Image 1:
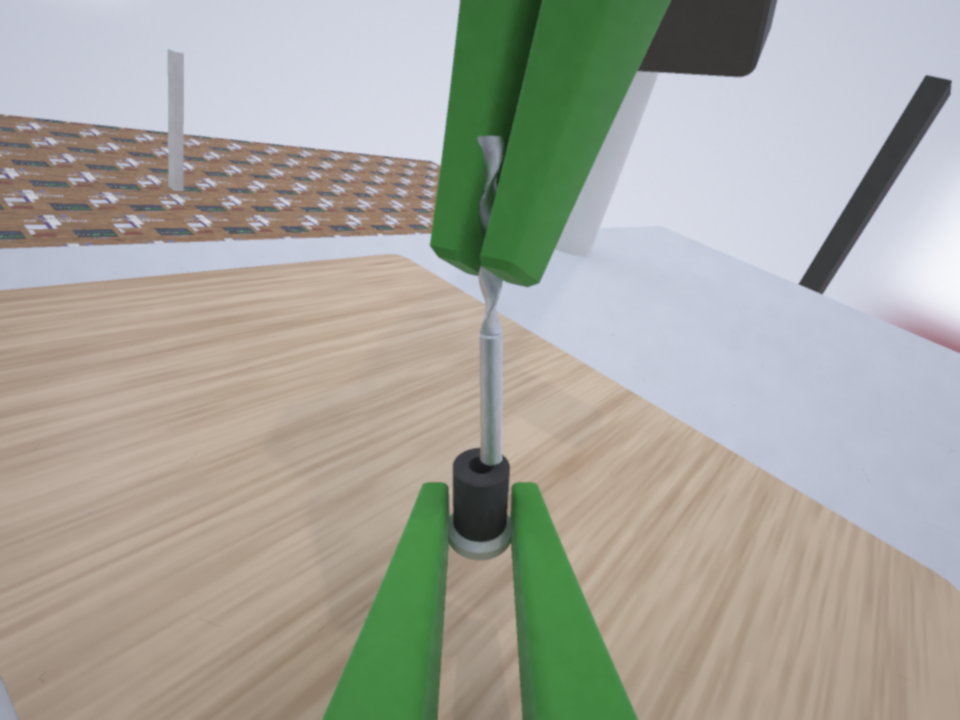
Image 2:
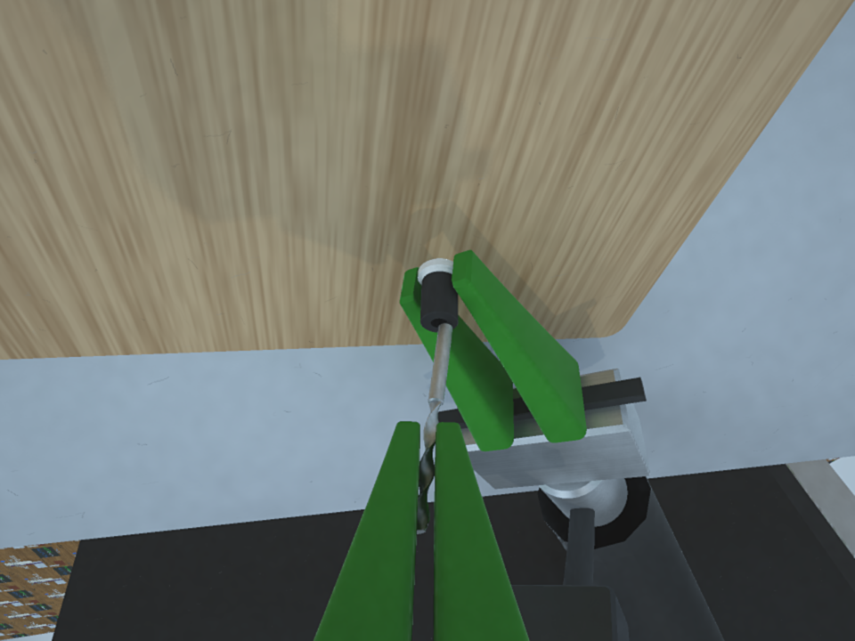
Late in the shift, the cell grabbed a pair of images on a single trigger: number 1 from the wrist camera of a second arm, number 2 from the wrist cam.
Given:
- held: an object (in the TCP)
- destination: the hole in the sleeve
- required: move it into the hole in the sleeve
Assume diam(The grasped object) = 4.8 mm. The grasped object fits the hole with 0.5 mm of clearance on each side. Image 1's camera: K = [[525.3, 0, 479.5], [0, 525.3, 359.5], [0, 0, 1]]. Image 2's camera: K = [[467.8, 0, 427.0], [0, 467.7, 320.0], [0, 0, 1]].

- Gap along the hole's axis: 1.8 mm
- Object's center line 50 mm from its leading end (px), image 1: (490, 233)
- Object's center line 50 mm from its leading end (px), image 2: (427, 466)
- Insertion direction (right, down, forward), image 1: [-0.02, 0.87, 0.50]
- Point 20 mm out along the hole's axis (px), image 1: (483, 391)
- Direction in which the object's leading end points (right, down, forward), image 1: [0.01, 0.93, 0.36]
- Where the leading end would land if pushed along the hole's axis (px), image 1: (491, 467)
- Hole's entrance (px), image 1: (481, 465)
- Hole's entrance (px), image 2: (439, 323)
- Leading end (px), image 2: (445, 326)
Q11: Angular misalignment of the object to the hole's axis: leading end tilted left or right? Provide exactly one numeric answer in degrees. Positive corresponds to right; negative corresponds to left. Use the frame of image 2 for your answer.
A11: 6
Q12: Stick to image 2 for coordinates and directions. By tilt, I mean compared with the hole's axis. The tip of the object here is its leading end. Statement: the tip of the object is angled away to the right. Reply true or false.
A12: true
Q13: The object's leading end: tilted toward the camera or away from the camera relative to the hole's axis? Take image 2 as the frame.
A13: Away
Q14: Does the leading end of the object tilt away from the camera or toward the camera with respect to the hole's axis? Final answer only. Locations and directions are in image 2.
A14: Away
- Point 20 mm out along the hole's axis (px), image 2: (438, 375)
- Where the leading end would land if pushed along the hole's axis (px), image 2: (445, 322)
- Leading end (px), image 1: (491, 460)
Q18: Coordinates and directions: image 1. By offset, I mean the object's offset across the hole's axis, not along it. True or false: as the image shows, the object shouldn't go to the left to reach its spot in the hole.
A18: False
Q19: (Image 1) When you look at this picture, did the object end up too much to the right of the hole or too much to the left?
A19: right
